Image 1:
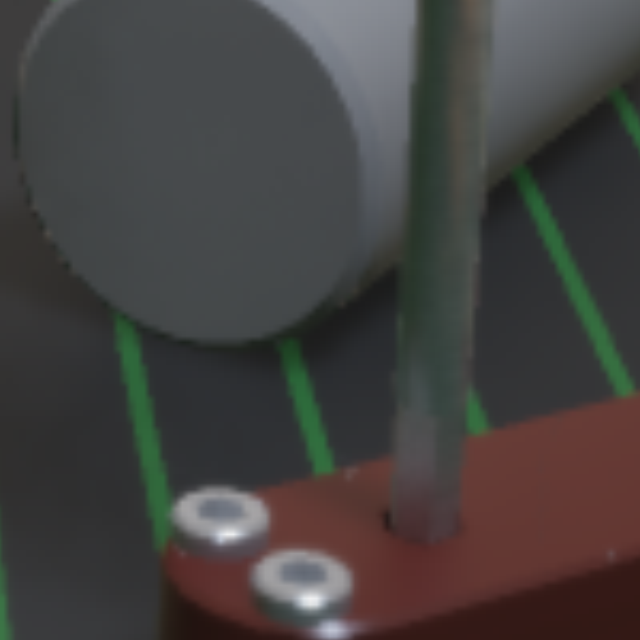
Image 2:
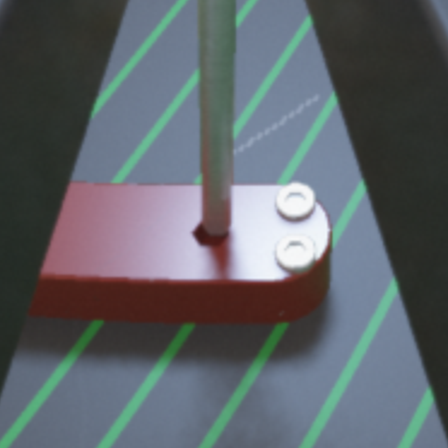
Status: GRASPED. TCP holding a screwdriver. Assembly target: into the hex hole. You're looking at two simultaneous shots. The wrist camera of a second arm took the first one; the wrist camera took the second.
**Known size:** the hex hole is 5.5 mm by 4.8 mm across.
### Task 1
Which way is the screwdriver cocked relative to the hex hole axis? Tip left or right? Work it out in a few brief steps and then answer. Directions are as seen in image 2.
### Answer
Tip at (216, 224)
30 mm back along its center line: (216, 102)
If it were straight, that would be at (198, 111)
The difference has a component of 19.6 px right
At about 7.54 px/mm, that's 19.6 / 7.54 = 2.6 mm
Its upper end leans asin(2.6 / 30) = 5° that way, so its tip points left
Final answer: left
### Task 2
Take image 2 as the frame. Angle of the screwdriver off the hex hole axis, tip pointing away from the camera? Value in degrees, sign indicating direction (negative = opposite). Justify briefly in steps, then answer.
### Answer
If it were straight, the screwdriver would be seen about 31° from end-on
It's seen about 34° from end-on
Its upper end leans 34 - 31 = 3° away from the camera, so its tip points toward the camera
Final answer: -3
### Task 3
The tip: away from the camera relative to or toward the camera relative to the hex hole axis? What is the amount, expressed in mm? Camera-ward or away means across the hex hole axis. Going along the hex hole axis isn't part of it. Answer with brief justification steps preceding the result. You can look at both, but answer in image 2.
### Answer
Image 2: tip at (216, 224), hex hole at (210, 233)
Image 1: tip at (423, 528), hex hole at (422, 520)
Let g be the gap along the axis, d the offset away from image 2's camera, and s the offset to the right in image 2
s ≈ 1.2 mm
In image 2 it looks 1.2 mm out along the axis: 0.51 g + 0.86 d - 0.01 s = 1.2
In image 1 it looks -0.5 mm out along the axis: 0.88 g - 0.31 d - 0.36 s = -0.5
Solving: g = 0.3 mm, d = 1.2 mm
Final answer: away, 1.2 mm
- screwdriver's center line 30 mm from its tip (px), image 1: (449, 111)
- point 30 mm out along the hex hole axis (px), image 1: (462, 89)
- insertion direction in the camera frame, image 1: [-0.03, 0.89, 0.45]
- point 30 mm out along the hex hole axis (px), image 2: (191, 120)
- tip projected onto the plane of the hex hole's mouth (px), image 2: (217, 225)
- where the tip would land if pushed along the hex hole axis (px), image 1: (422, 532)
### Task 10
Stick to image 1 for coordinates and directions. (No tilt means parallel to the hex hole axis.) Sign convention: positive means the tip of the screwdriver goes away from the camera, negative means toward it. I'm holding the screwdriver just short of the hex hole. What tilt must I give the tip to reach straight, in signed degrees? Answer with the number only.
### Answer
-5
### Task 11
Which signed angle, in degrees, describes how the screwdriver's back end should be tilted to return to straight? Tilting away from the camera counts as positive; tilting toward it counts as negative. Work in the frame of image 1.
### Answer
+5°
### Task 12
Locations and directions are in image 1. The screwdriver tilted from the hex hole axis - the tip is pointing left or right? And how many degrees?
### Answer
right, 2°
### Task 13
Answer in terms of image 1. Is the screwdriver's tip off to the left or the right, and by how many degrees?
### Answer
The right, 2°
